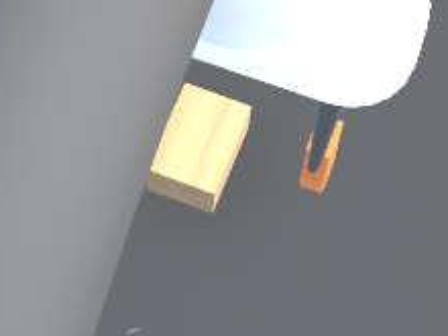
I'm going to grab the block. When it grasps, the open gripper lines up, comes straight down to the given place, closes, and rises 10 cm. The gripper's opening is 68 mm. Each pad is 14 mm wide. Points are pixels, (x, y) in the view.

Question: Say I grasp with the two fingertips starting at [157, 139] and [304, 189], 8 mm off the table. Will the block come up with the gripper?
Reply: Yes.
